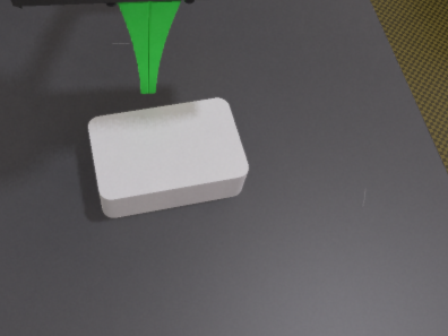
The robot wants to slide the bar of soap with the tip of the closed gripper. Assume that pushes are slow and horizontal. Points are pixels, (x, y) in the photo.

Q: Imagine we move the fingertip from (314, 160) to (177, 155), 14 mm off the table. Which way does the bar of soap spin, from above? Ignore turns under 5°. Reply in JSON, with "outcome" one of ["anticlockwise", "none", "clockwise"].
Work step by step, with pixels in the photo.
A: In the photo, it goes mostly left.
The center of mass is at (166, 156).
The push's line passes through the center of mass.
Pushing left, through the center of mass, slides it with almost no turn.
Answer: {"outcome": "none"}
